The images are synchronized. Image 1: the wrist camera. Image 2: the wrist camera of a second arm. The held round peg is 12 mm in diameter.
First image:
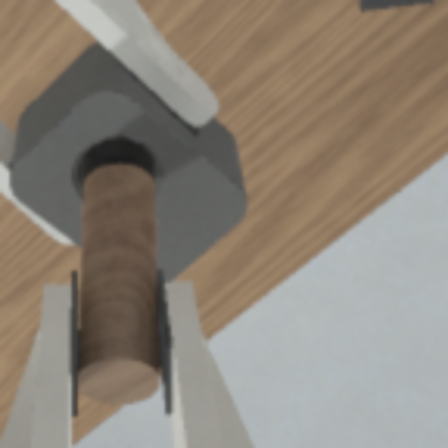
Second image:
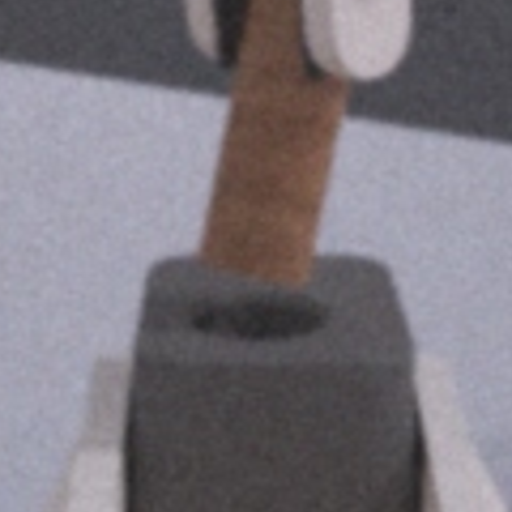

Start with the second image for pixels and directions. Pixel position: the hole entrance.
(257, 314)

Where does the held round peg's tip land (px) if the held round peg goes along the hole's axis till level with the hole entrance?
(251, 314)

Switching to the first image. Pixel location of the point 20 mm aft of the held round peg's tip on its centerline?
(119, 287)

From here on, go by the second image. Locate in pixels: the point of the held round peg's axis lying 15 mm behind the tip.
(281, 131)

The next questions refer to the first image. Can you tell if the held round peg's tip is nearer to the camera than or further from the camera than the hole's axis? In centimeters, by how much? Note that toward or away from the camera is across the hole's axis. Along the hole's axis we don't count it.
0.04 cm nearer

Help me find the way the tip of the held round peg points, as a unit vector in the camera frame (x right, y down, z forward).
[0.02, -0.64, 0.77]

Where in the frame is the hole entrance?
(117, 175)

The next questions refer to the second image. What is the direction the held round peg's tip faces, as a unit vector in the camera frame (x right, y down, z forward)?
[-0.21, 0.97, -0.08]

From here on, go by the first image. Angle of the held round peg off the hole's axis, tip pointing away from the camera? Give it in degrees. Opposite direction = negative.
-16.1

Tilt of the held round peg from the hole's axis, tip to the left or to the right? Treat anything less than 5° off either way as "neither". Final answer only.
neither

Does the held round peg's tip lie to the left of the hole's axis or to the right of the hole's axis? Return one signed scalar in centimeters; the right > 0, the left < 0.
0.04

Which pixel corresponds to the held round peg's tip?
(119, 188)

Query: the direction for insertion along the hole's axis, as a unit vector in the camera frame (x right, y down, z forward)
[0.01, -0.40, 0.91]

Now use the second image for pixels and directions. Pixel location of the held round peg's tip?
(251, 271)

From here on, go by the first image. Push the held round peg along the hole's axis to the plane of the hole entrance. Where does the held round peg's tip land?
(119, 173)

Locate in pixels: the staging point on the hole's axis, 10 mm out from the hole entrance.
(117, 208)

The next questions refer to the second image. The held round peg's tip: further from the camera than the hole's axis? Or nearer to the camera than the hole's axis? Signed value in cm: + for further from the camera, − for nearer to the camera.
0.00
